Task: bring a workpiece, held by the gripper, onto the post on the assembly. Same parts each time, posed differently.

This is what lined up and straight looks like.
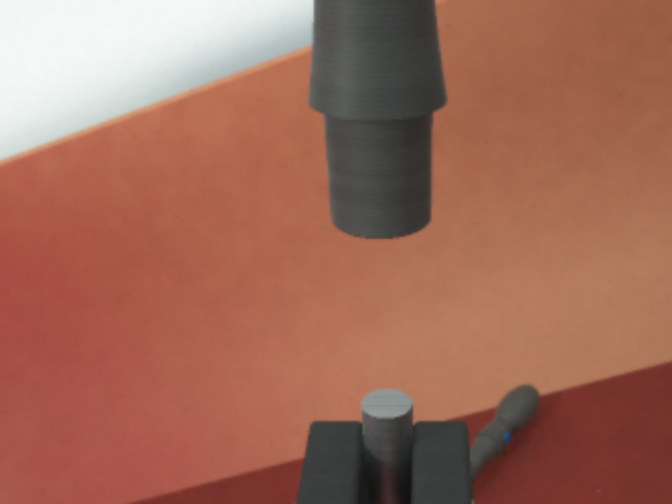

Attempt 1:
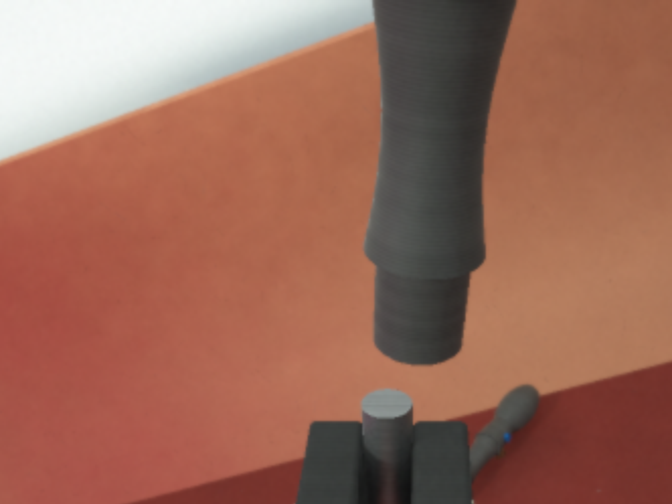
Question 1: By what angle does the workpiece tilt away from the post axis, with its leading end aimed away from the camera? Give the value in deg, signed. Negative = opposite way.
2
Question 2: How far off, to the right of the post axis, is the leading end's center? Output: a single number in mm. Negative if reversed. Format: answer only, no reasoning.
5
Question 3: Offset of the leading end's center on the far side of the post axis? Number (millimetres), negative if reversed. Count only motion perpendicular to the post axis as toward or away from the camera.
1
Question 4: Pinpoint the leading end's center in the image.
(417,341)

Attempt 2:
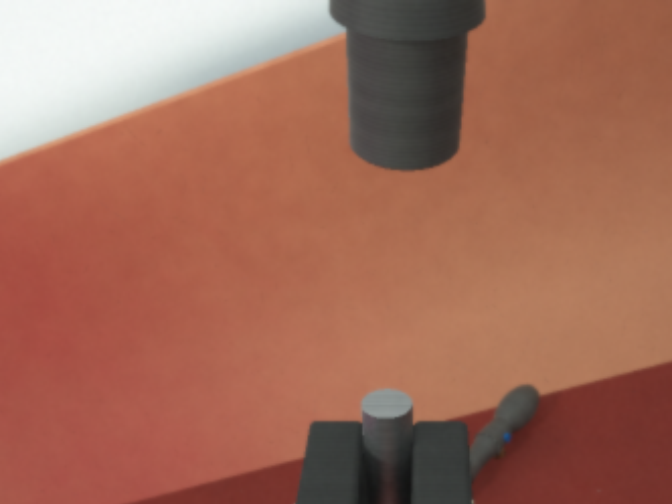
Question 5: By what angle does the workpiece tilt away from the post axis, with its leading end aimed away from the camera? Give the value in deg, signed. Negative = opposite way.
9
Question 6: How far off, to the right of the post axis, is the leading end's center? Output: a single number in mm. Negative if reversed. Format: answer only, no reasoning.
3
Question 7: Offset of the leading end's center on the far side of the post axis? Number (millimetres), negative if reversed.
-3
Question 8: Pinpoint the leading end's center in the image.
(404,144)

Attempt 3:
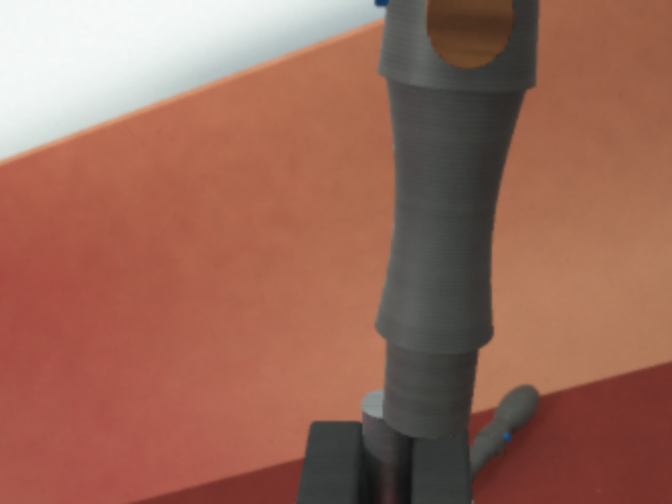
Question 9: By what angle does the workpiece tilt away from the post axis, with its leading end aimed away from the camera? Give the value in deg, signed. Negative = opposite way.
-4
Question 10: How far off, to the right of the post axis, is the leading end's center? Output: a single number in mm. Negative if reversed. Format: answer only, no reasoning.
6
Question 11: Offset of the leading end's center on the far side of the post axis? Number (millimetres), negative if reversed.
-5
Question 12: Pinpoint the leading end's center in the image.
(426,416)
